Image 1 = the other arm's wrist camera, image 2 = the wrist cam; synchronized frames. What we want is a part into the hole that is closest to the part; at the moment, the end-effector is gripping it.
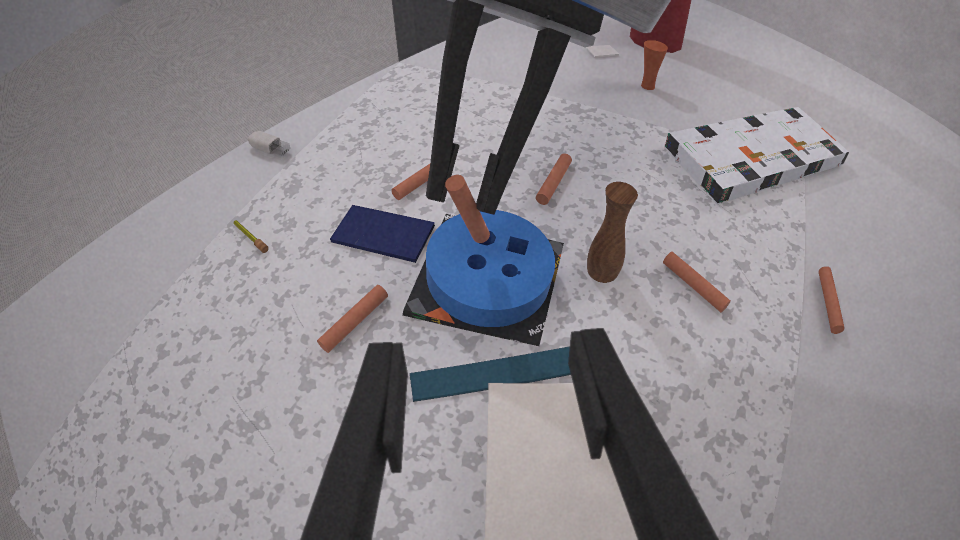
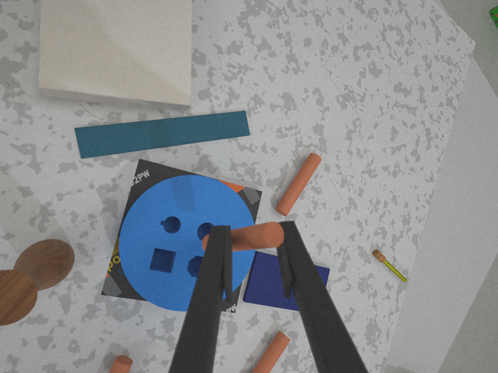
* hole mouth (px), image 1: [476, 261]
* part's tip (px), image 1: [481, 235]
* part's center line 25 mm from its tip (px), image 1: [470, 213]
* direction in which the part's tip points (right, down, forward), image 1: [0.25, 0.45, 0.86]
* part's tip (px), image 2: [210, 243]
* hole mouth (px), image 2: [206, 232]
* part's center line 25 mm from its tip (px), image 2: [234, 240]
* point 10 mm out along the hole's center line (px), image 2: [209, 233]
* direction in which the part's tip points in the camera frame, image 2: [-0.58, 0.22, 0.78]
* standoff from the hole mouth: 21 mm
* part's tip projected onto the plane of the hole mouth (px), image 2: [204, 239]
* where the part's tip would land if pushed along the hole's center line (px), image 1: [479, 256]

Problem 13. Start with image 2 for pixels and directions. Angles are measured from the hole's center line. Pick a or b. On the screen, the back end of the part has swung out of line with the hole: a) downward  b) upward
b

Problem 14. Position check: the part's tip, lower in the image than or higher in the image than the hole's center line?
lower

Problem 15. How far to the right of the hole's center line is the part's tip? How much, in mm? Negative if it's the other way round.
-1

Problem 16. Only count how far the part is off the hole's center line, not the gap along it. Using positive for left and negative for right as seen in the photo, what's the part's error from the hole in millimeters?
+1 mm

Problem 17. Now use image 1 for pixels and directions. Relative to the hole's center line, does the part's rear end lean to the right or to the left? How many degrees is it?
left, 18 deg

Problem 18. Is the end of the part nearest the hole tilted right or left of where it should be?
right

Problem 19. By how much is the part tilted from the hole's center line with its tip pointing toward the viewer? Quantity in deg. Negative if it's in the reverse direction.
-12

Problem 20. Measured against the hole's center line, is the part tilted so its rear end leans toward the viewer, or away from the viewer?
toward
